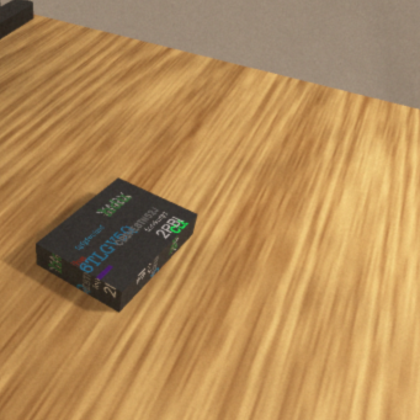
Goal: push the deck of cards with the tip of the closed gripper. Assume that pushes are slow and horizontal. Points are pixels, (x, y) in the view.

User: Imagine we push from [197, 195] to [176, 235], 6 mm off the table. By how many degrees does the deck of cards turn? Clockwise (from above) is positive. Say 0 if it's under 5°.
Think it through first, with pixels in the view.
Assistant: In the view, it goes mostly down.
The center of mass is at [118, 238].
The push's line passes right of the center of mass.
Pushing down, right of the center of mass, turns it clockwise.
Answer: 15
